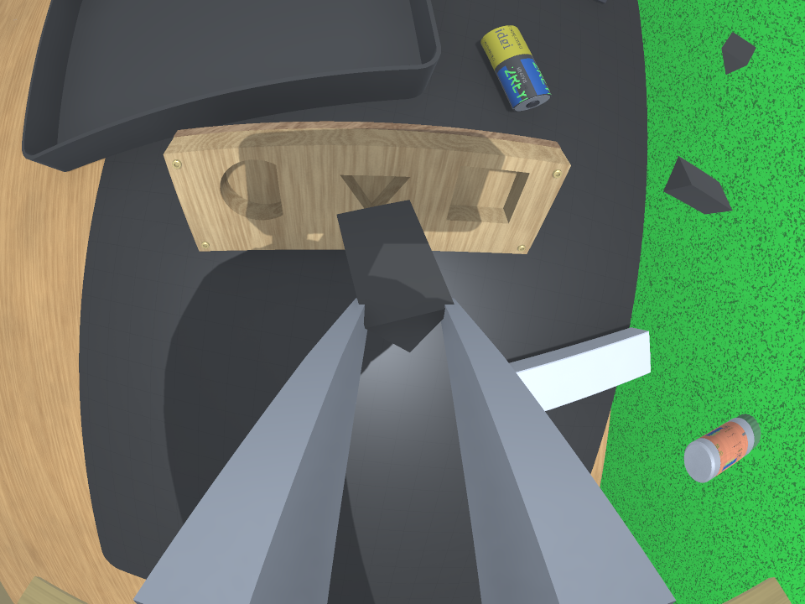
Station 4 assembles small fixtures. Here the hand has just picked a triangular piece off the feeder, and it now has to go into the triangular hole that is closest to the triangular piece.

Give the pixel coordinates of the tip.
(374, 221)

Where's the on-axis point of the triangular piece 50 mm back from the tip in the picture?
(407, 322)

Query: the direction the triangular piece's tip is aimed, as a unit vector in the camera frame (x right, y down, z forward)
[-0.27, -0.81, 0.53]

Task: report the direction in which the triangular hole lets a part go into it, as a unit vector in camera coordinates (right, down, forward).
[-0.07, -0.83, 0.56]

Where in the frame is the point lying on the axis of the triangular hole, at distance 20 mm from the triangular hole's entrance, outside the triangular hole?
(375, 222)

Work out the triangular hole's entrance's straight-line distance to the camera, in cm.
17.6 cm

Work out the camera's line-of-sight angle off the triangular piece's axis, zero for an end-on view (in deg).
45.8°

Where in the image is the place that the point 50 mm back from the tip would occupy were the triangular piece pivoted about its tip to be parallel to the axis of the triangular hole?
(379, 325)

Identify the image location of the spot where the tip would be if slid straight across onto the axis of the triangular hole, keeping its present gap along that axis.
(375, 219)

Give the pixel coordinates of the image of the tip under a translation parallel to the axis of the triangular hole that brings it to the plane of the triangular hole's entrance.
(373, 193)

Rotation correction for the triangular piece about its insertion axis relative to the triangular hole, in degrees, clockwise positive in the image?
+6.7

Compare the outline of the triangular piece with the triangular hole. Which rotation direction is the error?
Counterclockwise

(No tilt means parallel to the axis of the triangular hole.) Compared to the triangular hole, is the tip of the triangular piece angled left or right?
Left.

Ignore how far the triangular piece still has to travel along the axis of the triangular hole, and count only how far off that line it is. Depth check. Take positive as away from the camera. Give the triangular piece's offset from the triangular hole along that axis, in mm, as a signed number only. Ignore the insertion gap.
+1.2

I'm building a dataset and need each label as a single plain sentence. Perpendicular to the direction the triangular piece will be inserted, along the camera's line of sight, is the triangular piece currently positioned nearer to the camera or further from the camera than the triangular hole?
It is positioned further from the camera.
